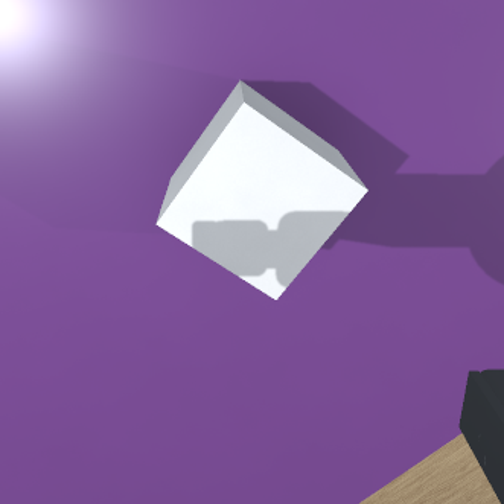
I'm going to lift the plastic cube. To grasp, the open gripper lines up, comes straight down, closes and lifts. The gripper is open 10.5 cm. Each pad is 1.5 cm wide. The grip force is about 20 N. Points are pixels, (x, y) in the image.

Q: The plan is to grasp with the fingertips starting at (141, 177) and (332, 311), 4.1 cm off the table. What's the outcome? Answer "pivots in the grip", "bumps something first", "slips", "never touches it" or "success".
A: success
